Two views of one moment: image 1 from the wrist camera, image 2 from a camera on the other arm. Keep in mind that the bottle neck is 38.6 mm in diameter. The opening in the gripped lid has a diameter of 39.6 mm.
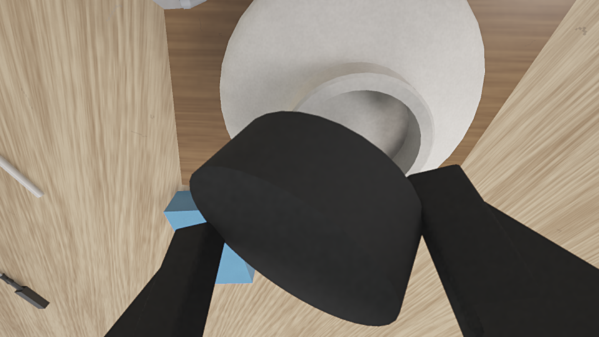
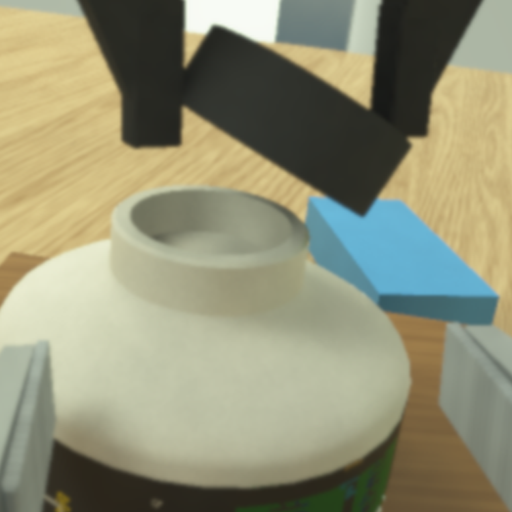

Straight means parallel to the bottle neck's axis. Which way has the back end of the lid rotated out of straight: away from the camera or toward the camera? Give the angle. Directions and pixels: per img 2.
Away from the camera, 16°
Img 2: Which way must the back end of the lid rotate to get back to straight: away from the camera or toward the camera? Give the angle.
Toward the camera, 16°
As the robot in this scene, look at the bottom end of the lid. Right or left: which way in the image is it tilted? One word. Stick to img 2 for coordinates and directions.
left
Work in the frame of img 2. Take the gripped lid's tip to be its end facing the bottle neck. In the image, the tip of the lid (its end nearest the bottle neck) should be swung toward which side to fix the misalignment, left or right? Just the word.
right
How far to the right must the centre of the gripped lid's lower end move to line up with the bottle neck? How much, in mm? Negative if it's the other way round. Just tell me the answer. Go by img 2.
-9
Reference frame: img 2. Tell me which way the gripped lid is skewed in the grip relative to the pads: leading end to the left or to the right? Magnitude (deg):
left, 30 degrees
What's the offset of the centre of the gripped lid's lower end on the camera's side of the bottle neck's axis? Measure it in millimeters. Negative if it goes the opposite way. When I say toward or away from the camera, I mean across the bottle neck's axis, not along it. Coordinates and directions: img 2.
-6
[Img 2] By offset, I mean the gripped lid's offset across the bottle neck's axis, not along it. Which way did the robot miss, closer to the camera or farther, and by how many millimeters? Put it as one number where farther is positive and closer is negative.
+6 mm
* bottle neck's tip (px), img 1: (355, 151)
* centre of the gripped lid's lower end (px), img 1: (318, 196)
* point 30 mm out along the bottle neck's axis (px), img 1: (381, 250)
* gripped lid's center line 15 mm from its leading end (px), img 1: (282, 250)
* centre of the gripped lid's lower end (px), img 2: (264, 155)
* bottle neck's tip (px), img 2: (210, 219)
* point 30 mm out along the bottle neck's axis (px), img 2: (225, 67)
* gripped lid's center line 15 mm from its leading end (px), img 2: (306, 89)
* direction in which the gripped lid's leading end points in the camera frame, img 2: [-0.53, 0.84, 0.14]
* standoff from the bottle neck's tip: 12 mm
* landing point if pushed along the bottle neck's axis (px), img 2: (256, 213)
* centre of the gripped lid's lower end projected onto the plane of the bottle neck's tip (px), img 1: (317, 165)
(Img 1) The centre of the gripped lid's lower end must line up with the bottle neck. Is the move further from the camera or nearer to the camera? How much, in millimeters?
nearer, 3 mm
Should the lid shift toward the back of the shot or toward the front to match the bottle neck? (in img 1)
Toward the front
